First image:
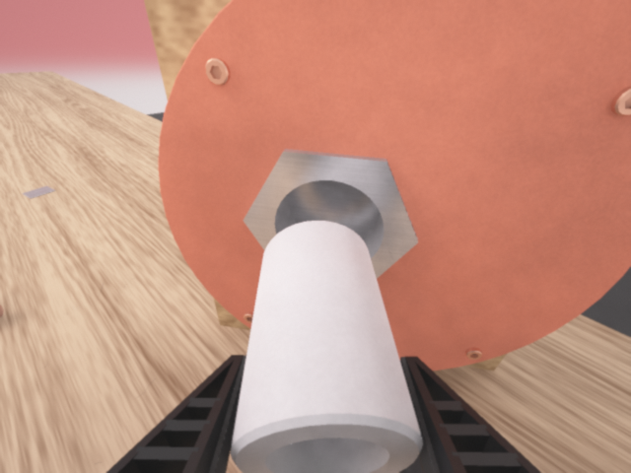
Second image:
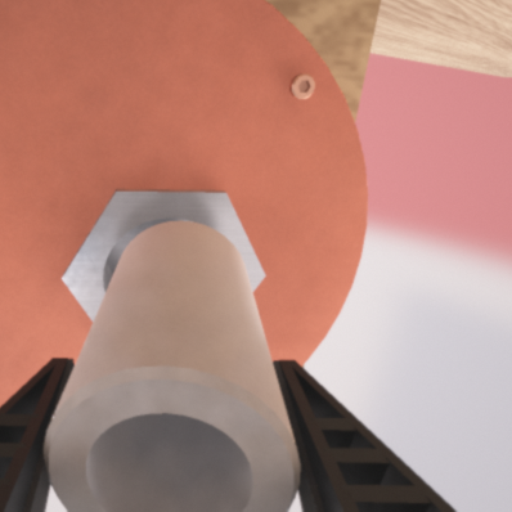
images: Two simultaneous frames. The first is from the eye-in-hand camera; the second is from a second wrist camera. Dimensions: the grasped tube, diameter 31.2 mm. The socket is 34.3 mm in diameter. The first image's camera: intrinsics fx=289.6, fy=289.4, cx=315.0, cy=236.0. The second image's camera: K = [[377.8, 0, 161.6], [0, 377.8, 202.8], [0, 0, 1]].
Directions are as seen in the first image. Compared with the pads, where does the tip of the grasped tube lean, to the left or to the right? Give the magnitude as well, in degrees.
Left, 3°
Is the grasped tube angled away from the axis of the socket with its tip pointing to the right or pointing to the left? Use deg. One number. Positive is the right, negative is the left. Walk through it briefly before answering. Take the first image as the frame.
Tip at [316, 264]
30 mm back along its center line: [321, 361]
If it were straight, that would be at [294, 357]
The difference has a component of 28.0 px to the right
At about 4.78 px/mm, that's 28.0 / 4.78 = 5.9 mm
Its rear end leans asin(5.9 / 30) = 11° that way, so its tip points to the left
Answer: -11
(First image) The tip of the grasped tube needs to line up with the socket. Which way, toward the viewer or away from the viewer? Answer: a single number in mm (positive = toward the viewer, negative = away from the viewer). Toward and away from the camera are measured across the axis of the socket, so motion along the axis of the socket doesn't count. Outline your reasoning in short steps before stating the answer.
The first image: tip at [316, 264], socket at [327, 231]
The second image: tip at [181, 282], socket at [167, 277]
Let g be the gap along the axis, d the offset away from the first image's camera, and s the offset to the right in the first image
s ≈ -1.0 mm
In the first image it looks 10.4 mm out along the axis: 0.57 g + 0.82 d + 0.01 s = 10.4
In the second image it looks 1.9 mm out along the axis: 0.51 g - 0.79 d - 0.33 s = 1.9
Solving: g = 11.0 mm, d = 5.1 mm
Answer: 5.1
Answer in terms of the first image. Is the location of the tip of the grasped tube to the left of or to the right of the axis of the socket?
Left
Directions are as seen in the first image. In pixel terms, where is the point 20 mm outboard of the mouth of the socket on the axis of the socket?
[318, 273]
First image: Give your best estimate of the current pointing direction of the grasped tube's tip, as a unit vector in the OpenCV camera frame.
[-0.04, -0.60, 0.80]
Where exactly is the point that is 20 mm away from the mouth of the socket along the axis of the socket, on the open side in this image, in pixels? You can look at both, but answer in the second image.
[178, 323]
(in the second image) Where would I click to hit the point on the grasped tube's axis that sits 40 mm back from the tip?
[171, 426]
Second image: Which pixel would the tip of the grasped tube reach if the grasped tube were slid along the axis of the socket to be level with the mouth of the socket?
[174, 260]
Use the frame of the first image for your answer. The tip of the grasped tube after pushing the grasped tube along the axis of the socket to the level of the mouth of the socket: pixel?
[321, 243]
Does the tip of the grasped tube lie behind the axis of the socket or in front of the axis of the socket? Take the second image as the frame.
In front
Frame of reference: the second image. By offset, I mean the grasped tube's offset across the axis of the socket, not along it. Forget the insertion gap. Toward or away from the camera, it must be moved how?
Away from the camera
